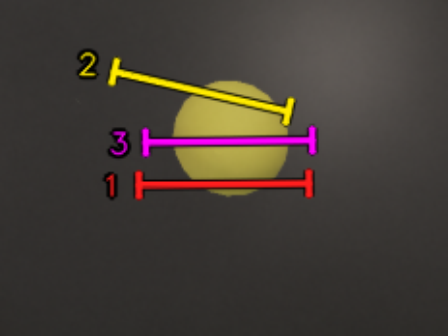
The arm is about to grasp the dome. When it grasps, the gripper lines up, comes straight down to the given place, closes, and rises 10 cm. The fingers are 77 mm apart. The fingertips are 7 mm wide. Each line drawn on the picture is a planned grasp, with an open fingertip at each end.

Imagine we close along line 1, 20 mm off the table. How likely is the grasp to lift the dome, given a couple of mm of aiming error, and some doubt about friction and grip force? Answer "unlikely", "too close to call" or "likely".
unlikely
